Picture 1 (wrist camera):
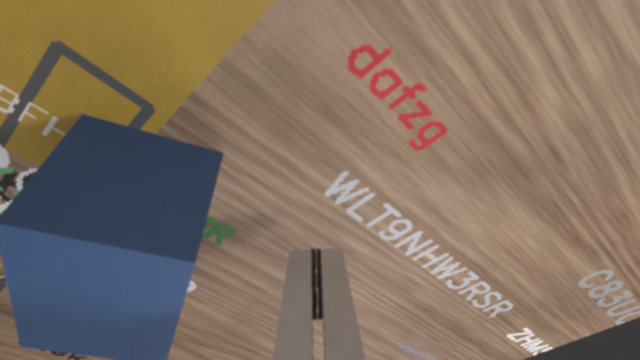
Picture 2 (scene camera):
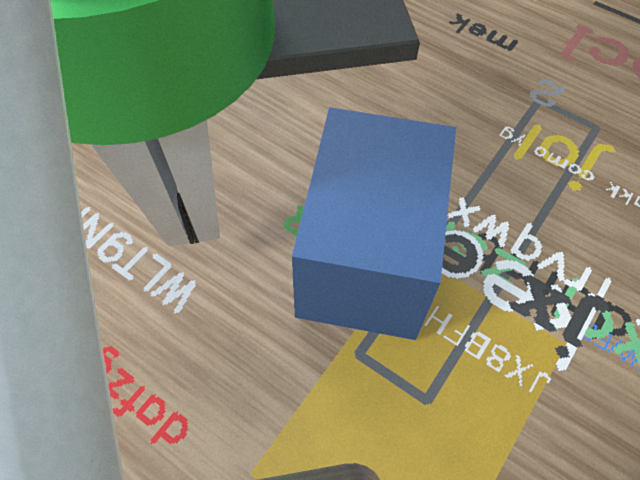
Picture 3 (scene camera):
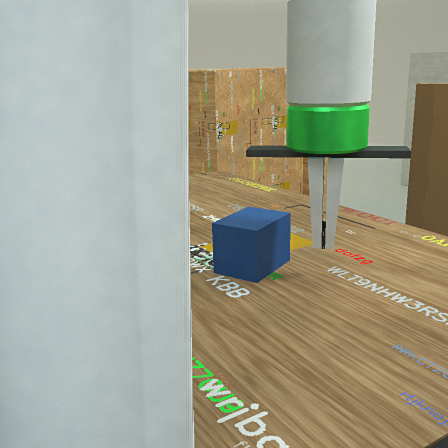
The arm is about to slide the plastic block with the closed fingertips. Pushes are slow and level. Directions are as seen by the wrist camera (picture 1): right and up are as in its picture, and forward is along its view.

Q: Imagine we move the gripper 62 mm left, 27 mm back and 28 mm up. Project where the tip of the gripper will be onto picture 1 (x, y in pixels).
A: [83, 166]

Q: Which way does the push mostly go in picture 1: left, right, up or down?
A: left

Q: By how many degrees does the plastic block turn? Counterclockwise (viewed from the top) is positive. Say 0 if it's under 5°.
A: 55
